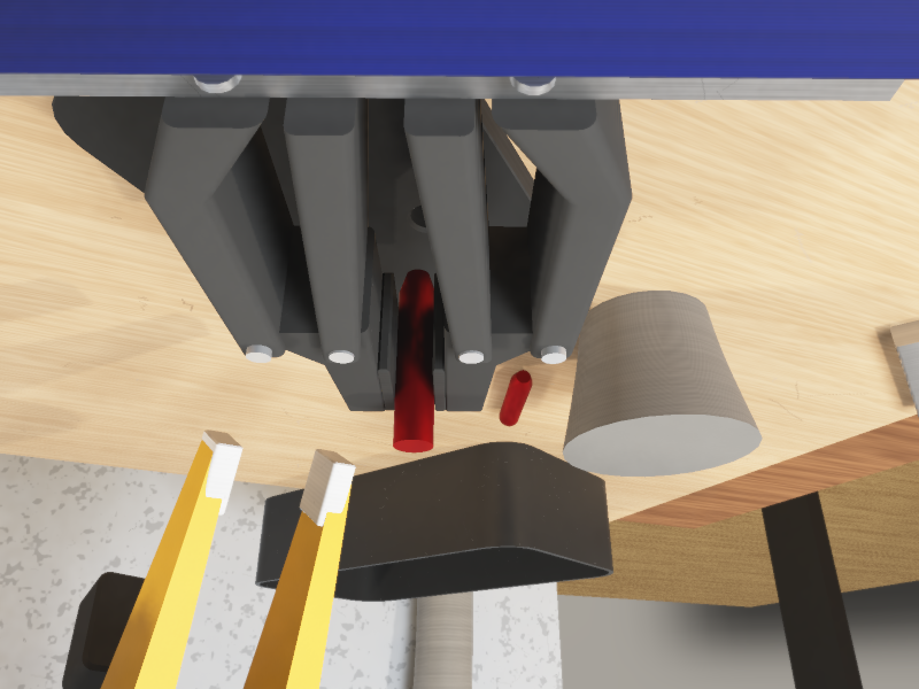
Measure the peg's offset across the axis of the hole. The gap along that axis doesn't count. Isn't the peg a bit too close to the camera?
No
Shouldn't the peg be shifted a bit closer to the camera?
Yes
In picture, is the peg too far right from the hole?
No
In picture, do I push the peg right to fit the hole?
Yes
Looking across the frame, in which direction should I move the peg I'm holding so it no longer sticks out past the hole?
To the right.
